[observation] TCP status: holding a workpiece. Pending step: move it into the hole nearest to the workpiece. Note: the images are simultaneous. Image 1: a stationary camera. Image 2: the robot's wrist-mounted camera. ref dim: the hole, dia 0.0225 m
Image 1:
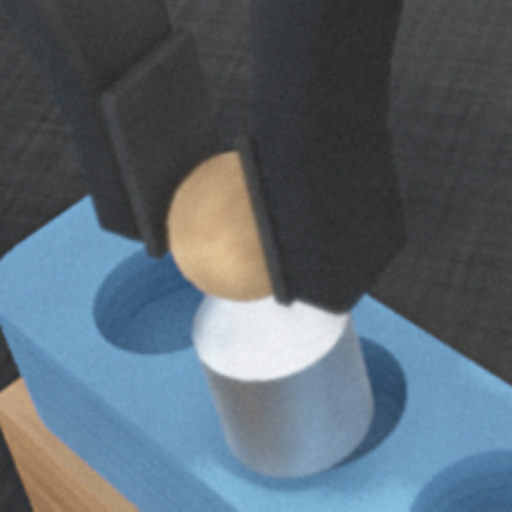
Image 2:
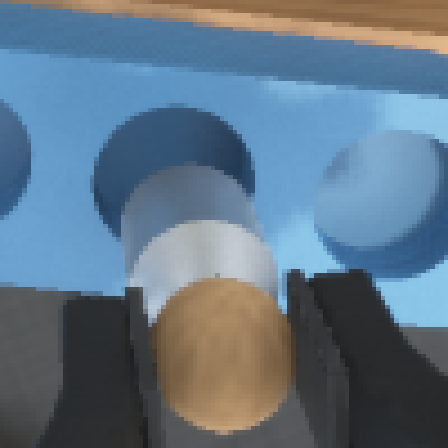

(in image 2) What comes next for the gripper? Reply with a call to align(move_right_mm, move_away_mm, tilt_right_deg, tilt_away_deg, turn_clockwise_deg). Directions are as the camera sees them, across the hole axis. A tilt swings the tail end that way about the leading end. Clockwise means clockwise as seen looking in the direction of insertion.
align(-0.3, -5.4, 0, -1, 0)
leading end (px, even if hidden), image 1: [299, 417]
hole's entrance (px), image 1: [320, 399]
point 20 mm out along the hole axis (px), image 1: [289, 287]
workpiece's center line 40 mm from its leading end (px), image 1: [229, 177]
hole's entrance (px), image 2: [173, 183]
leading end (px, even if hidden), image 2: [187, 226]
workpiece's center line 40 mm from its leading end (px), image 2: [231, 389]
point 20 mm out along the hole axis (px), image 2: [190, 246]
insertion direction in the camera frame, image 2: [-0.02, -0.23, 0.97]
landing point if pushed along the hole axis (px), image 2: [185, 217]
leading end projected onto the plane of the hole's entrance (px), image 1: [303, 433]

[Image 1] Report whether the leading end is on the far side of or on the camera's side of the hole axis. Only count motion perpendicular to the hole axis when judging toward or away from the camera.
camera's side
